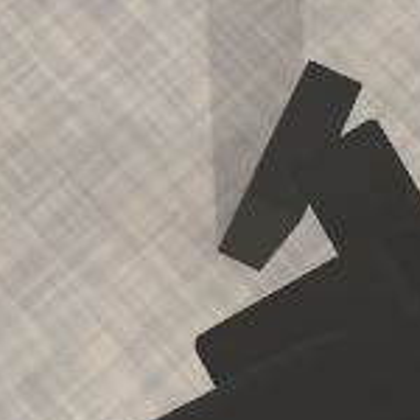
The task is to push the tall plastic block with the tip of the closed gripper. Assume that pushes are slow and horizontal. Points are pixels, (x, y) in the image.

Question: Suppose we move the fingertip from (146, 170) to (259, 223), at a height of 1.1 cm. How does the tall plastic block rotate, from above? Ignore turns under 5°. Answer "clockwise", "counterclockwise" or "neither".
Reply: counterclockwise
